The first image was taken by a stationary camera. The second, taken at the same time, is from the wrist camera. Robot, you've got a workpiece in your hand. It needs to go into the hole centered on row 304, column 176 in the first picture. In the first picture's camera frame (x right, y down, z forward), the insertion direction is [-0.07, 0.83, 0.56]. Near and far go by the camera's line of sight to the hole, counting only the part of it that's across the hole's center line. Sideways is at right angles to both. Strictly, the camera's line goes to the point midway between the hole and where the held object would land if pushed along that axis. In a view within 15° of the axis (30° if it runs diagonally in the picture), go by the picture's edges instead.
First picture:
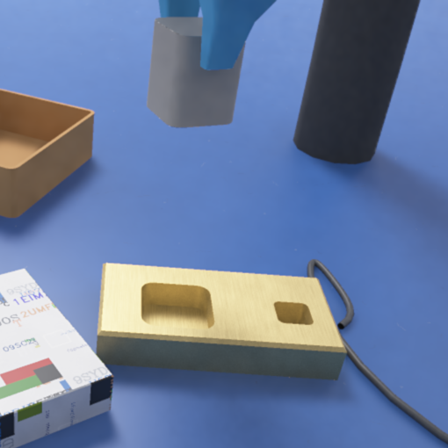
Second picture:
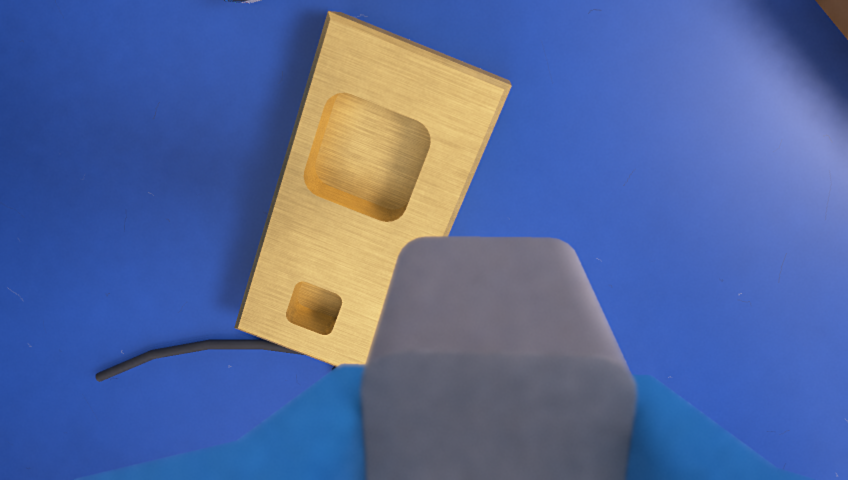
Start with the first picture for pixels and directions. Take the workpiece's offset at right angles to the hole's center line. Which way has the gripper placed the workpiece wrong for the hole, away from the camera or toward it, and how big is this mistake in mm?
Away from the camera, 42.4 mm.
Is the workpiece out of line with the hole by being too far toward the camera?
No
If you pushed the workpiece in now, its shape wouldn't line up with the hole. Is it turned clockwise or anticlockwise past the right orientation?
It's turned anticlockwise past it.
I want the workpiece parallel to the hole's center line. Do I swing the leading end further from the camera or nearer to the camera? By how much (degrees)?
Further, 1.4 deg
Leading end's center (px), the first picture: (188, 113)
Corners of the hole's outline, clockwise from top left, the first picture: (140, 281), (209, 286), (216, 330), (141, 324)
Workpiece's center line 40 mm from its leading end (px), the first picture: (199, 32)
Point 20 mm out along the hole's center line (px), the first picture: (181, 273)
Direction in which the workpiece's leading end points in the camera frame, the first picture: [-0.07, 0.84, 0.54]
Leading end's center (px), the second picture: (485, 318)
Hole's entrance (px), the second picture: (365, 159)
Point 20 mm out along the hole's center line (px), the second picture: (353, 173)
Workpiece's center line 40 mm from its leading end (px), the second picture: (493, 452)
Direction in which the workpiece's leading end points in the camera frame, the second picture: [0.07, -0.35, 0.93]
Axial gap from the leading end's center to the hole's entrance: 88.5 mm
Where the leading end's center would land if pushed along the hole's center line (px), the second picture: (485, 199)
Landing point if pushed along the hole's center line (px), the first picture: (169, 259)
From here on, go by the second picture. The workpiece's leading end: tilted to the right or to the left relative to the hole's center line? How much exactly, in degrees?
Left, 1.4 deg
